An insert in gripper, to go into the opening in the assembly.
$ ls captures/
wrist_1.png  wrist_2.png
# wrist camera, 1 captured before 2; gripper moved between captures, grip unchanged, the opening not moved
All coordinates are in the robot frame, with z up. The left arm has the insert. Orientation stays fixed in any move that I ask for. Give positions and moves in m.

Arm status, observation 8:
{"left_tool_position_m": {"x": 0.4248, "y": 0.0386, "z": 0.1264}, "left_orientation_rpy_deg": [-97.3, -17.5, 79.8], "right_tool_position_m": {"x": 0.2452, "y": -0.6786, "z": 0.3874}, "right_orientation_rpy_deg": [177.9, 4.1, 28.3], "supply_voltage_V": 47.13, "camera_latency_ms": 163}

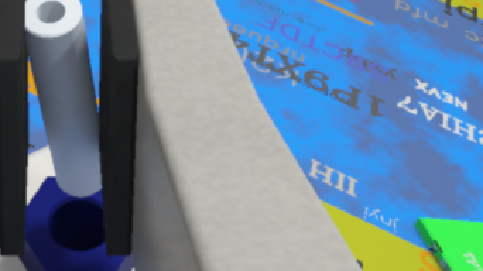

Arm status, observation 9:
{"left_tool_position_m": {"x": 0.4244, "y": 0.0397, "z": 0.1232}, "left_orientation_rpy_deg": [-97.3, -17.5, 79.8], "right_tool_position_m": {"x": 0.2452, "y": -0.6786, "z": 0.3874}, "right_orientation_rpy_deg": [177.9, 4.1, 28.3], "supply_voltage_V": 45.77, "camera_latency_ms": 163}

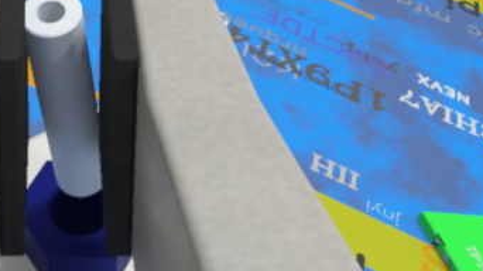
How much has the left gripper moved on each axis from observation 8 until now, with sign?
{"x": -0.0004, "y": 0.0011, "z": -0.0032}

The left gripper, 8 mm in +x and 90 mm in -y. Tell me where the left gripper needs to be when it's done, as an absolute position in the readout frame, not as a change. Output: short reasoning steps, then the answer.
Now at {"x": 0.4244, "y": 0.0397, "z": 0.1232}
Move by {"x": 0.0080, "y": -0.0900, "z": 0.0000}
x: 0.4244 + 0.0080 = 0.4324
y: 0.0397 - 0.0900 = -0.0503
z: 0.1232 + 0.0000 = 0.1232
Answer: {"x": 0.4324, "y": -0.0503, "z": 0.1232}
